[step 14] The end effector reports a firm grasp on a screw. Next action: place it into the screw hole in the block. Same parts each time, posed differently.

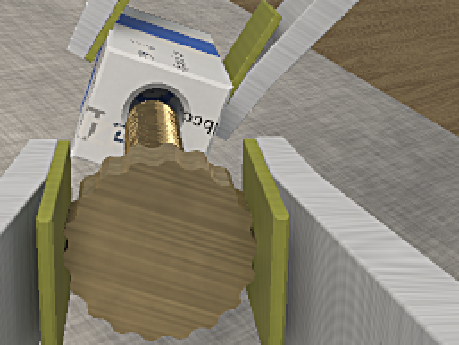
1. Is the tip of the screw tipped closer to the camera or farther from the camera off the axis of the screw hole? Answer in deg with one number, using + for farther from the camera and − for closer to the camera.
0
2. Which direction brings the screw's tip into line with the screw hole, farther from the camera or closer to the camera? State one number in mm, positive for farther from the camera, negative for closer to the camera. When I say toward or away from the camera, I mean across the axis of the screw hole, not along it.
-2
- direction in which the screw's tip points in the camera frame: [-0.01, -0.26, 0.96]

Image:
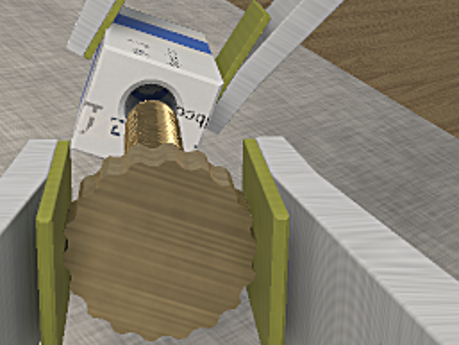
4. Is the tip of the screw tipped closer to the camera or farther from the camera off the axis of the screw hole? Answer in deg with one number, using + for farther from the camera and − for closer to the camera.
0
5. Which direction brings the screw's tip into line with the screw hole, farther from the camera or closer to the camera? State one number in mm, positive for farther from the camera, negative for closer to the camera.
0
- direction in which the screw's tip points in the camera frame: [-0.01, -0.26, 0.96]

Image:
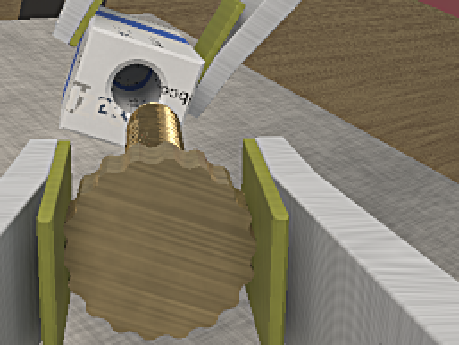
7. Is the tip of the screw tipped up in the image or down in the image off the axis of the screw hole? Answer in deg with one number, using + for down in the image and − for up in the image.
-3
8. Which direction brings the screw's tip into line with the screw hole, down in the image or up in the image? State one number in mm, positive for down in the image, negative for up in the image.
-4
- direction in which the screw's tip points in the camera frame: [0.00, -0.25, 0.97]

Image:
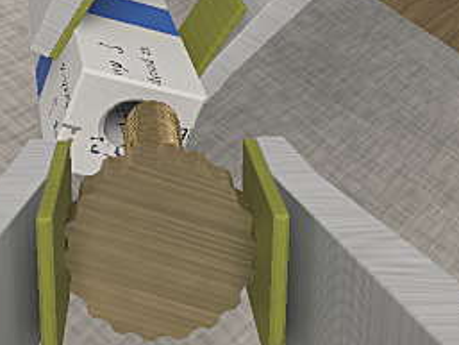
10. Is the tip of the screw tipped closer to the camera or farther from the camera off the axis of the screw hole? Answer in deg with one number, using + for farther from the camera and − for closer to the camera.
17
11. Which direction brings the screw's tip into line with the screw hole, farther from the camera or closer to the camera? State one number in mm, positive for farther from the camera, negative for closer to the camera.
1
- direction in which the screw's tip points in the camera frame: [-0.01, -0.26, 0.96]

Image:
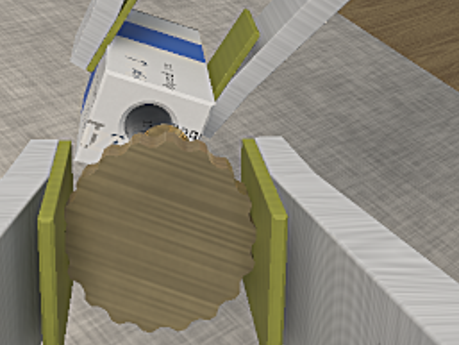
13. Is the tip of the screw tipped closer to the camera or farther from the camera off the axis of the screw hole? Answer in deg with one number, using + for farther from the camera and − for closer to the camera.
14
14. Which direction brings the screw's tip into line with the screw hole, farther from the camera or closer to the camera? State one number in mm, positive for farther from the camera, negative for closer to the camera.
7
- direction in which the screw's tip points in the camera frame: [0.04, -0.14, 0.99]

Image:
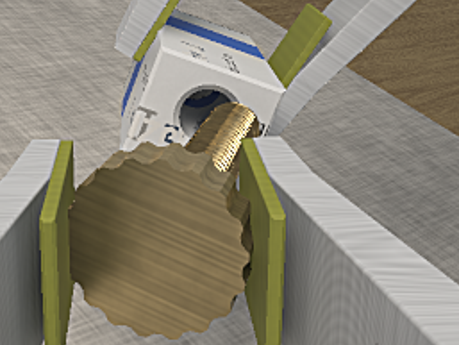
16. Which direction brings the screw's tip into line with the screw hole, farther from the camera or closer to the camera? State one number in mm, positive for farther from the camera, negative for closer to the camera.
-3
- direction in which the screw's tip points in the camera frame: [0.28, -0.25, 0.92]

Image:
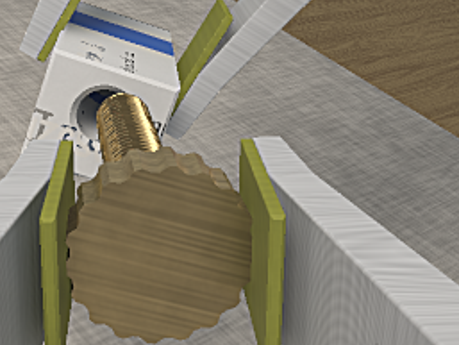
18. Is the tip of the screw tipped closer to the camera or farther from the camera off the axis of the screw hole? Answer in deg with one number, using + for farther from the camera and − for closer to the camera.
-1
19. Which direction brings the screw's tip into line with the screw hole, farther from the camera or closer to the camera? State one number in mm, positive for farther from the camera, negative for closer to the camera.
1
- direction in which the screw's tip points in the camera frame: [-0.11, -0.30, 0.95]

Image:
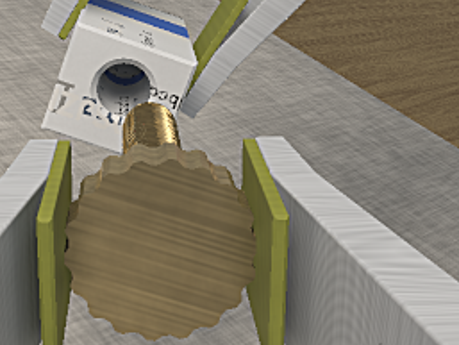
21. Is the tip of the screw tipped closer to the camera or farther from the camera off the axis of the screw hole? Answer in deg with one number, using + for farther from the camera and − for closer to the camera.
0
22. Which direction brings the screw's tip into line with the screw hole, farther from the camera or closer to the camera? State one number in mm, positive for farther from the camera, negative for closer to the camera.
-6
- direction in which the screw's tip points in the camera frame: [-0.02, -0.25, 0.97]
